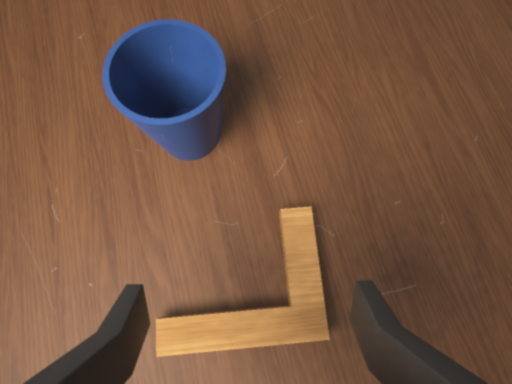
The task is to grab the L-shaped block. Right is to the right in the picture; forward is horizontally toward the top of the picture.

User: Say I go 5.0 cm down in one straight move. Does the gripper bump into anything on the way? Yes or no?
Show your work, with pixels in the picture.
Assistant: Path of the gripper's tip: (250, 303) to (250, 296)
Height above the table: 8.4 cm to 3.4 cm
Nothing is in the way.
Answer: No
